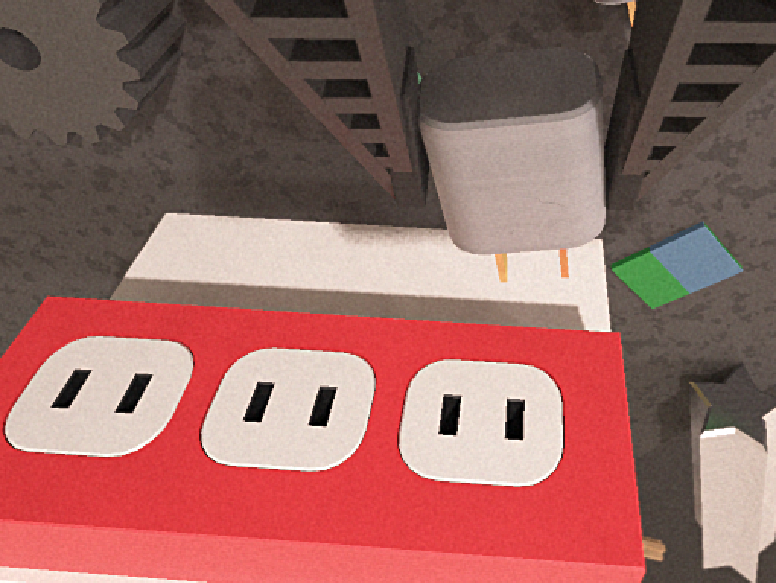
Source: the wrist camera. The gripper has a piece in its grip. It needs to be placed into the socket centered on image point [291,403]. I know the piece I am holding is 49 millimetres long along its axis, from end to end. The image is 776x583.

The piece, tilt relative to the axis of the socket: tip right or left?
right
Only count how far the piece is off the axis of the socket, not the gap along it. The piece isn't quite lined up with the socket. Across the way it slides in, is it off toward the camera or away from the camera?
away
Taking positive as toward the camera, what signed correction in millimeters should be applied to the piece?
+13.6 mm
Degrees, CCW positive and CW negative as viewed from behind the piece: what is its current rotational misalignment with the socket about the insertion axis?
3°
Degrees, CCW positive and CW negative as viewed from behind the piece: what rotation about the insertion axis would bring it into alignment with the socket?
-3°
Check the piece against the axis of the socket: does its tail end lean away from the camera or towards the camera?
towards
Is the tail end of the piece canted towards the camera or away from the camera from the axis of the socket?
towards
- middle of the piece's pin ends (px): (533, 268)
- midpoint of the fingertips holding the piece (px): (515, 185)
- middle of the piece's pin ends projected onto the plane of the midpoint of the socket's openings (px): (529, 315)
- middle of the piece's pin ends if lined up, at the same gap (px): (276, 357)
